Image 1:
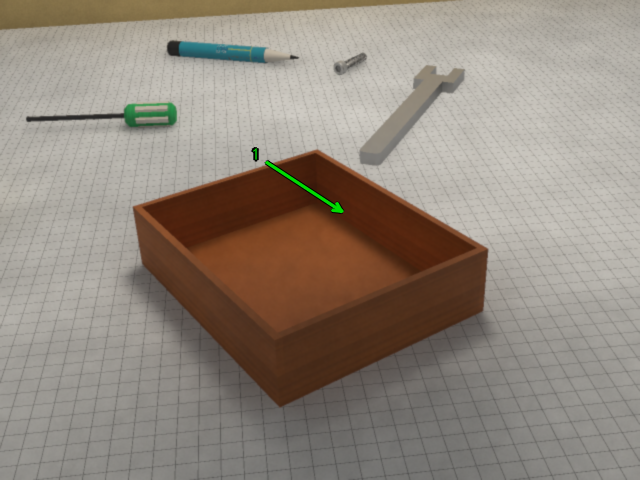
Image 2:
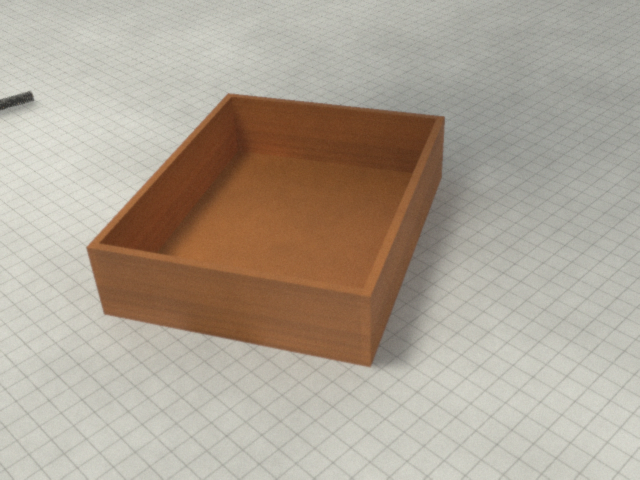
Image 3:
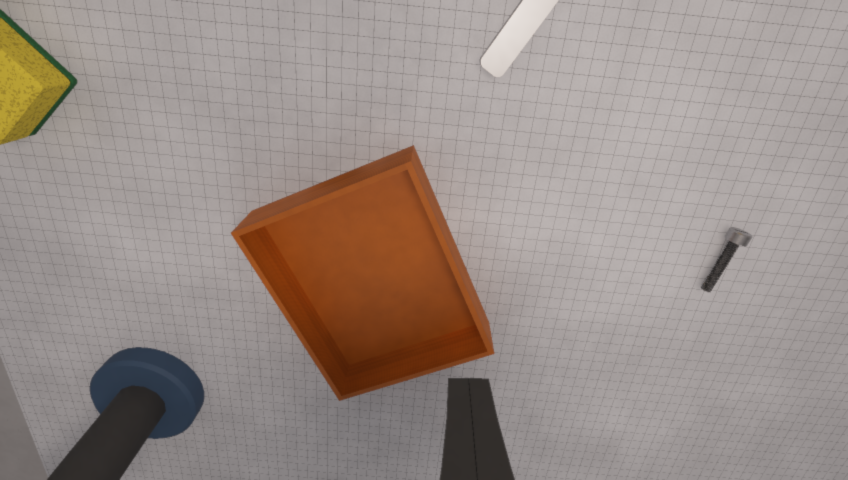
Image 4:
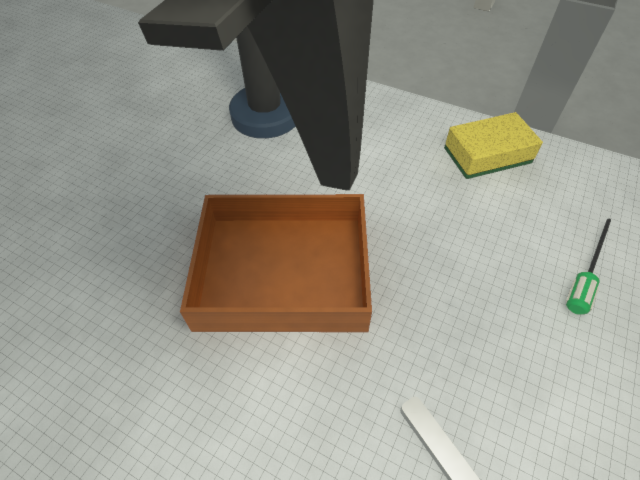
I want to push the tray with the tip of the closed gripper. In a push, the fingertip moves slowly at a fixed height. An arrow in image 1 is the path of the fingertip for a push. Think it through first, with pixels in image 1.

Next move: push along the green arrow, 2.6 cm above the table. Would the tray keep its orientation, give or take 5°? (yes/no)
Center of mass: (302, 267)
Path: (266, 162) to (341, 211)
Looking along the push, its line passes 4.2 cm left of the center of mass.
Pushing on the left turns it clockwise.
Answer: no
